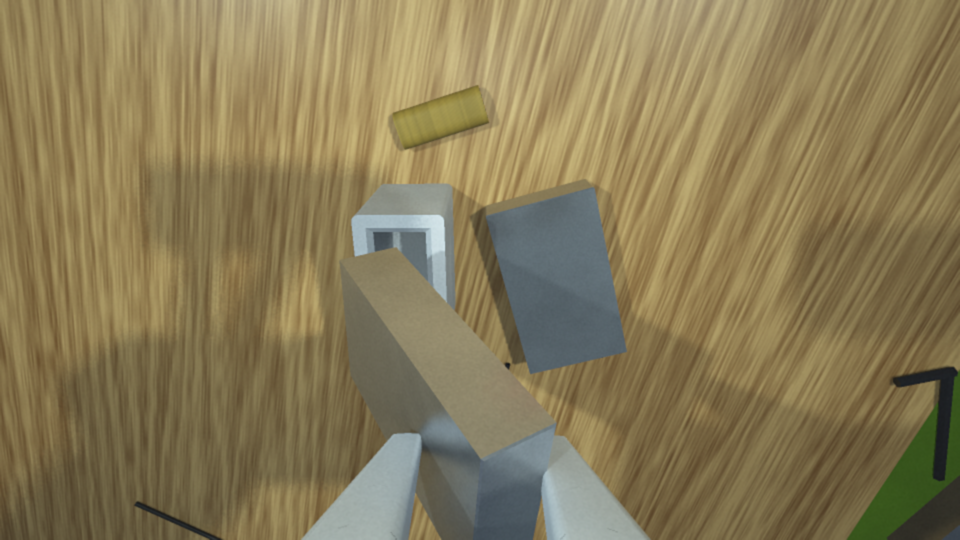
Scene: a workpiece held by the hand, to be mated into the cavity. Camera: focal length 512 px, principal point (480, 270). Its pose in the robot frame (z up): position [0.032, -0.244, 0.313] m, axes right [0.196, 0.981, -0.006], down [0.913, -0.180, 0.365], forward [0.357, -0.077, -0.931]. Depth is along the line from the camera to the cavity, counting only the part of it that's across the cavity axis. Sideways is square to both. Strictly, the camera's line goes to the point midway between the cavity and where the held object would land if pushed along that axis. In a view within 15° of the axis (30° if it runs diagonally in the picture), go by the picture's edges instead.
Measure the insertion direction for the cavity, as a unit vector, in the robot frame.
[0.00, 0.00, -1.00]
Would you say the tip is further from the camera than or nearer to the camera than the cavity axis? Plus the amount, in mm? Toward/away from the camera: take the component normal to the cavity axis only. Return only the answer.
0.2 mm nearer
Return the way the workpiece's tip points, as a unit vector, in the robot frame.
[-0.29, -0.48, -0.83]
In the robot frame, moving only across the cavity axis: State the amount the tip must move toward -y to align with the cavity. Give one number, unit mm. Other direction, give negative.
-5.5
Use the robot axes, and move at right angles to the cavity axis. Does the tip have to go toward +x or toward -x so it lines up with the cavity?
+x
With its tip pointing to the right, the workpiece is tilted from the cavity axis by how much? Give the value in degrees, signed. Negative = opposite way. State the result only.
-34
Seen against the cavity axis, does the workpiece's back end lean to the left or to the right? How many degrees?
34 degrees right
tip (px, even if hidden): (371, 313)
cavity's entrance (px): (402, 294)
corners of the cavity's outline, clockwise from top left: (371, 233), (425, 233), (430, 349), (382, 349)
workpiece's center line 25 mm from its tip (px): (405, 362)
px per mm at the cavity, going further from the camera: 2.6
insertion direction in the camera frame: [0.01, -0.37, 0.93]
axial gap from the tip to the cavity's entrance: 21.2 mm
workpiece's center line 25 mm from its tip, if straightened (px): (352, 355)
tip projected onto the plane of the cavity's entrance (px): (384, 286)
